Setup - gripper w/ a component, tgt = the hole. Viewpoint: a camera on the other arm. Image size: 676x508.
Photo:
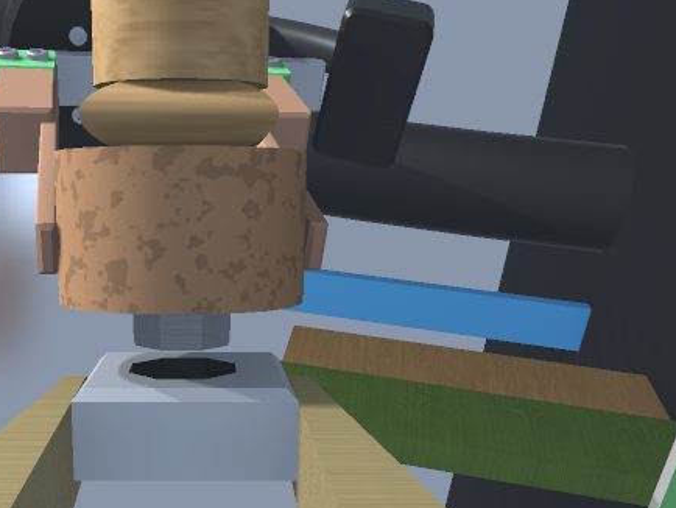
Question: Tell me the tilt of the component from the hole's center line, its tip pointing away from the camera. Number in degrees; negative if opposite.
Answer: 0

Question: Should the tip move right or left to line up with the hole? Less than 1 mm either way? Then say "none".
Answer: none

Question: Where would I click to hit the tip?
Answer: [182, 342]

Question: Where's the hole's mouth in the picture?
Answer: [183, 367]

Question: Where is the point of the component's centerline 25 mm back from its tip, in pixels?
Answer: [181, 210]

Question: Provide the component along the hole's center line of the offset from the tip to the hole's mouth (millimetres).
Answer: 4.7 mm

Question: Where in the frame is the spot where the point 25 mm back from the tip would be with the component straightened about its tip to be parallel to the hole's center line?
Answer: [181, 210]

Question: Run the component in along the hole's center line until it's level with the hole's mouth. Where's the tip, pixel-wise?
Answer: [182, 366]
